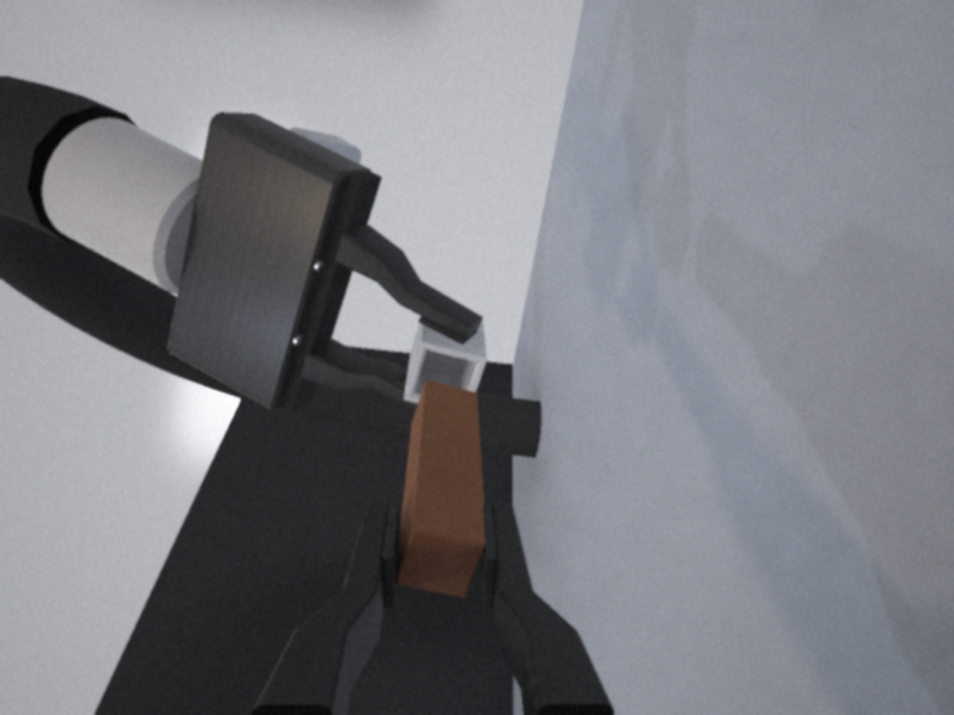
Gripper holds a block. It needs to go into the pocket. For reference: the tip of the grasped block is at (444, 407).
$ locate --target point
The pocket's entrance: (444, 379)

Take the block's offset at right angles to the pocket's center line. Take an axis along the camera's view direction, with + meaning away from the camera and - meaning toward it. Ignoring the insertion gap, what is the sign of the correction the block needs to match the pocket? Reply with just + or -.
+
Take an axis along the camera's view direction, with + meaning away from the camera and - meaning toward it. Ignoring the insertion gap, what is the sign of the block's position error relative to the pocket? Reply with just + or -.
-
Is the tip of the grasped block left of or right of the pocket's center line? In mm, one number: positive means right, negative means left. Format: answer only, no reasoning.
0
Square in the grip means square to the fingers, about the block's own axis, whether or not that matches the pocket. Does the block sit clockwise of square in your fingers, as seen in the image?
Yes
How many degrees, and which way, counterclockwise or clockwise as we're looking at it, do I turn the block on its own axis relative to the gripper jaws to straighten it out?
15 degrees counterclockwise
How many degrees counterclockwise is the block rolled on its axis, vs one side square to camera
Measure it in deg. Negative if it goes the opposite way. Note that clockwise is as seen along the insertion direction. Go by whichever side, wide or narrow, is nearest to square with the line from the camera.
-15
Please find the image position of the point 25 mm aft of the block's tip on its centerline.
(442, 448)
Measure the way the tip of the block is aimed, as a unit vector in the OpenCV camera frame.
[-0.03, -0.44, 0.90]
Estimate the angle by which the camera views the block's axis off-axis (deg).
30
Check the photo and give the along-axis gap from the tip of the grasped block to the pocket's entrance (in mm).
24
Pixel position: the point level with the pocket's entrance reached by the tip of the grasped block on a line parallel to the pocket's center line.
(444, 375)
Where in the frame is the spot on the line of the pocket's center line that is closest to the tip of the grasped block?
(444, 412)
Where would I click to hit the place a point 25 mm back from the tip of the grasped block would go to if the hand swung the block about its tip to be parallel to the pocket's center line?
(442, 448)
